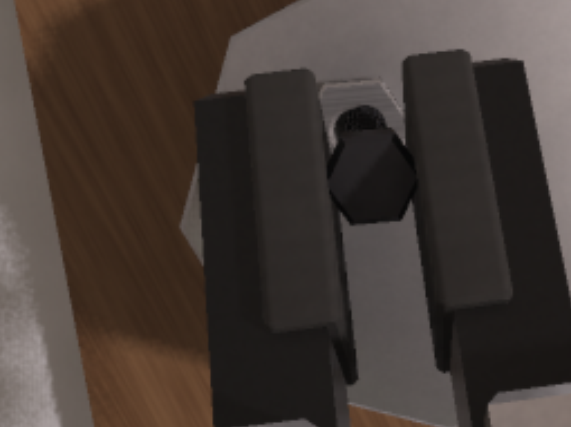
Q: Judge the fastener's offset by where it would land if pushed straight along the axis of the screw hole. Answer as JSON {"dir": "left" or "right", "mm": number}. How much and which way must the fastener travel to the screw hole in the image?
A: {"dir": "left", "mm": 0.8}

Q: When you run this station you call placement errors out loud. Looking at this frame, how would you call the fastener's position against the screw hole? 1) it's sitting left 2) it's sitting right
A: 2

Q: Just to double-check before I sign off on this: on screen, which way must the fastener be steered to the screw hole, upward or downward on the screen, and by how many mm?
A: Downward, 1.8 mm

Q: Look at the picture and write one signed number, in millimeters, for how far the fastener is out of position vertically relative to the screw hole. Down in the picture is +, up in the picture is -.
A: -1.8 mm

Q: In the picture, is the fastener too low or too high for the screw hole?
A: It's too high in the picture.
